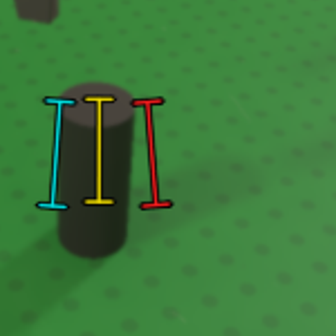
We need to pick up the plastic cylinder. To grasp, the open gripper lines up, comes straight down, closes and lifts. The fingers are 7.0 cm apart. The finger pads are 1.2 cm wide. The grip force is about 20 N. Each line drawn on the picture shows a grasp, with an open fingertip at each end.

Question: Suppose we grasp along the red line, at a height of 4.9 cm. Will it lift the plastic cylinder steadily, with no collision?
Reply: No
